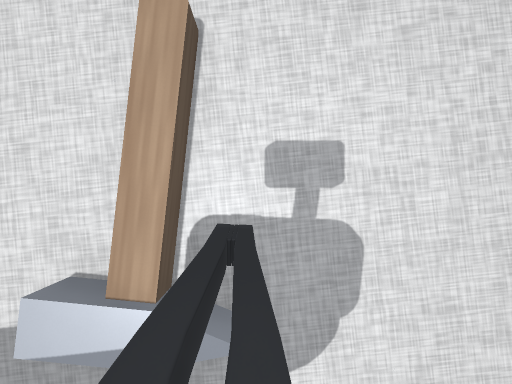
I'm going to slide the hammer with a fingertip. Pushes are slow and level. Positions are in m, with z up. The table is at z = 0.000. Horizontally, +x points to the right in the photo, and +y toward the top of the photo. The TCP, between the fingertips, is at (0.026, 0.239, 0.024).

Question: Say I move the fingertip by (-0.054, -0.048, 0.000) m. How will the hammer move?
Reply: It slides, and turns clockwise by about 10° (seen from above).
